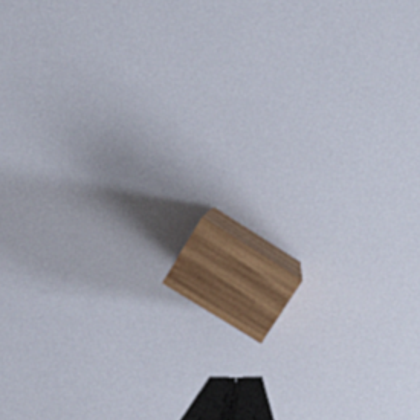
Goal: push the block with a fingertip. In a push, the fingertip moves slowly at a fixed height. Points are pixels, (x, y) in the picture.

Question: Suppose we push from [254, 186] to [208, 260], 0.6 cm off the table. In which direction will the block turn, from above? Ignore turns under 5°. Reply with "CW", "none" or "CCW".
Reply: CCW
